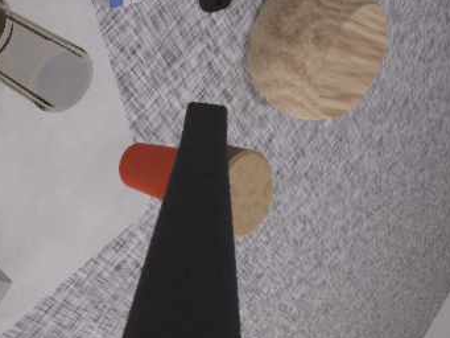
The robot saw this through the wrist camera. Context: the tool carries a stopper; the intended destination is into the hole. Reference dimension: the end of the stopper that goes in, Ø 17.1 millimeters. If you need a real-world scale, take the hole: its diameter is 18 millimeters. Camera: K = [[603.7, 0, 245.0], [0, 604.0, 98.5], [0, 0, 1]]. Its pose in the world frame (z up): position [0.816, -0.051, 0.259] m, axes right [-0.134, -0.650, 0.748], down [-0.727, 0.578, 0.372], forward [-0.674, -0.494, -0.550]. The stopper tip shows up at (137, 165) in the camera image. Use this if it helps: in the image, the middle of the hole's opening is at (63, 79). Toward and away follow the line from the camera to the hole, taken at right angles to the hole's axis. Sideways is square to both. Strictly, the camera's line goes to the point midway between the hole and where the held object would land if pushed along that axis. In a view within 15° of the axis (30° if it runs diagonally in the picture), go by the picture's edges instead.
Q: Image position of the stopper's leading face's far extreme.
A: (152, 173)
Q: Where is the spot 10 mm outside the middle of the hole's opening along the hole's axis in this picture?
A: (83, 91)
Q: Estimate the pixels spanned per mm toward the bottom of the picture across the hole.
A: 3.4
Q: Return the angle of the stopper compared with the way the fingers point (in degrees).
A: 51 degrees
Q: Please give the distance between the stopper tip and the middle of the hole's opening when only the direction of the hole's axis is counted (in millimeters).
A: 19.9 mm
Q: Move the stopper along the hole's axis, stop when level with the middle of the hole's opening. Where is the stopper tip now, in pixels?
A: (98, 139)
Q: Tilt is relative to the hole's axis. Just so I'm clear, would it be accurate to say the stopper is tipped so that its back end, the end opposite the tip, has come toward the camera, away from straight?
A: Yes
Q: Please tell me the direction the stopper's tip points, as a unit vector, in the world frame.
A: [-0.26, 0.11, -0.96]
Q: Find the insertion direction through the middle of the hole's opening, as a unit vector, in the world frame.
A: [0.00, 0.00, -1.00]
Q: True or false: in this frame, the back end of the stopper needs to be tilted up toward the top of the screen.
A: False
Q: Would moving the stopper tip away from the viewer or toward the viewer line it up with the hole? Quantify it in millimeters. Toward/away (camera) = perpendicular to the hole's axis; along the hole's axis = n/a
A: toward, 27.3 mm
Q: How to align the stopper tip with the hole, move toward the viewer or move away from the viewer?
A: toward
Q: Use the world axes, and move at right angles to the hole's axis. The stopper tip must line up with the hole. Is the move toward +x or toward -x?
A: +x
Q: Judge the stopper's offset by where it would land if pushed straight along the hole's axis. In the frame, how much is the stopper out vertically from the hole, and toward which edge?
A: 9.8 mm, toward the bottom edge
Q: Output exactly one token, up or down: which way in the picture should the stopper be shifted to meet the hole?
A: up
